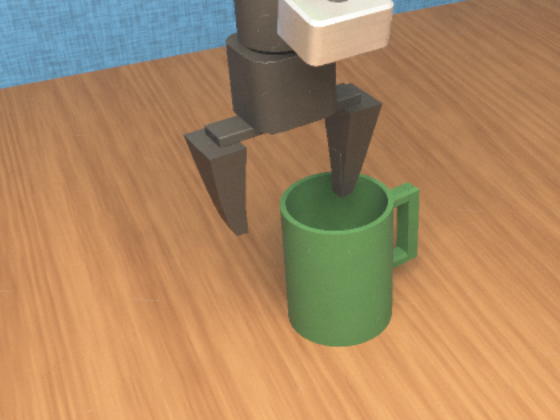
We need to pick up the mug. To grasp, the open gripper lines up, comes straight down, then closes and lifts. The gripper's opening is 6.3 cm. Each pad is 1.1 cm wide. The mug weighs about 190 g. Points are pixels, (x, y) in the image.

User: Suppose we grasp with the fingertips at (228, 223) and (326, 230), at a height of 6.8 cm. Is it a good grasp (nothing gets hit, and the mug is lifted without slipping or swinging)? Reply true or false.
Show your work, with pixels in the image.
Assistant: Way in: clear.
The fingers overlap it by 2.1 cm from their tips.
Width at the pads: 0.5 cm
Once gripped, the pads press on it about 5° from head-on.
Weight: about 190 g
Center of mass: (346, 261), 3.8 cm horizontally from the middle of where it's gripped
The pads can hold that.
Answer: true
